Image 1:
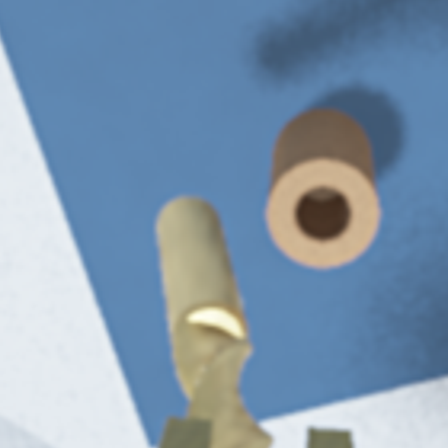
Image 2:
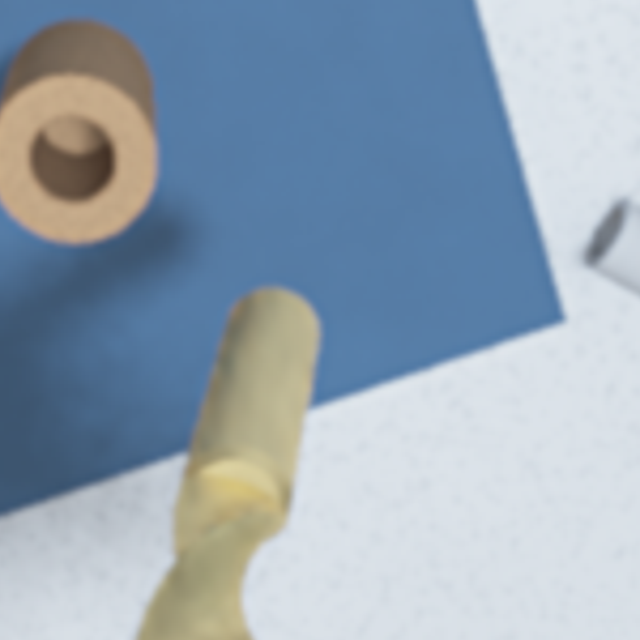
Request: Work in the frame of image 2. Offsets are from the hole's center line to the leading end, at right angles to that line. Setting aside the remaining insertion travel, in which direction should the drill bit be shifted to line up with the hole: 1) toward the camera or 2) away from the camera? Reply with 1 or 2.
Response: 1
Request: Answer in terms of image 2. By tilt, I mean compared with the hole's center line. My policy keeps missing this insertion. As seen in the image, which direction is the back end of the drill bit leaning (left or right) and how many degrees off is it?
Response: Left, 7.9 degrees
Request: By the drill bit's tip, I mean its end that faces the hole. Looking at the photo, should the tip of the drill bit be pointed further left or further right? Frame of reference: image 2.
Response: It should be pointed further left.
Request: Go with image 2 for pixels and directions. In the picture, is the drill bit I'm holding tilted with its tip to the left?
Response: No
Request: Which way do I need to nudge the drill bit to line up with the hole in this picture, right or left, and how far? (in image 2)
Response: Left, 25.9 mm
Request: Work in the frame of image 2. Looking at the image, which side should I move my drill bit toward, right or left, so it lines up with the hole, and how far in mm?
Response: Left, 25.9 mm
